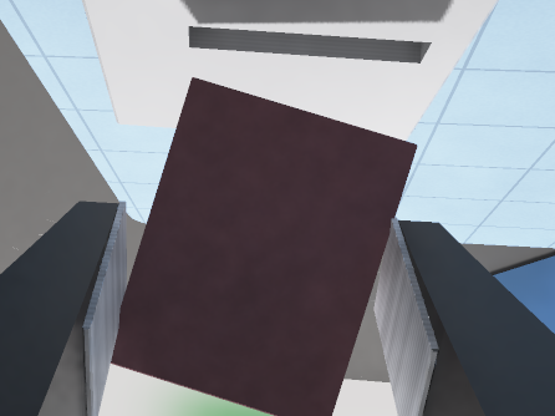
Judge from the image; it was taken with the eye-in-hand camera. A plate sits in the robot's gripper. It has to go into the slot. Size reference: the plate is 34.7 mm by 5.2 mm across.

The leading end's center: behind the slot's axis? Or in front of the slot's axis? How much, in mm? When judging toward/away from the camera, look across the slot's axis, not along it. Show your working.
Leading end at (303, 114), slot at (306, 45)
Gap along the axis ≈ 11.6 mm
Pushed straight in, it lands at (307, 41)
Its miss has a component of 3.3 px toward the viewer
Scale that way ≈ 3.08 px/mm
Offset = 3.3 / 3.08 = 1.1 mm
So: 1.1 mm in front
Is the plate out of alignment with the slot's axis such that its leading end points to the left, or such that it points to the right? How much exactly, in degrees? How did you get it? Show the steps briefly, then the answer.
Leading end at (303, 114)
30 mm back along its center line: (243, 304)
If it were straight, that would be at (290, 310)
The difference has a component of 48.2 px to the left
At about 6.78 px/mm, that's 48.2 / 6.78 = 7.1 mm
Its rear end leans asin(7.1 / 30) = 14° that way, so its leading end points to the right
So: 14° right
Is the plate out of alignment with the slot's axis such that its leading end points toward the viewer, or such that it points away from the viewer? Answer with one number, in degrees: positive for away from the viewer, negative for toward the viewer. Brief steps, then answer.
If it were straight, the plate would be seen about 68° from end-on
It's seen about 77° from end-on
Its rear end leans 77 - 68 = 9° away from the viewer, so its leading end points toward the viewer
So: -9
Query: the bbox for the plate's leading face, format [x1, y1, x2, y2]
[192, 76, 418, 150]
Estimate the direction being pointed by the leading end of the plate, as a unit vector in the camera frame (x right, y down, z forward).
[0.30, -0.95, -0.02]
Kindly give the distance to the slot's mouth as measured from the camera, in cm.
13.7 cm
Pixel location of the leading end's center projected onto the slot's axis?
(302, 116)
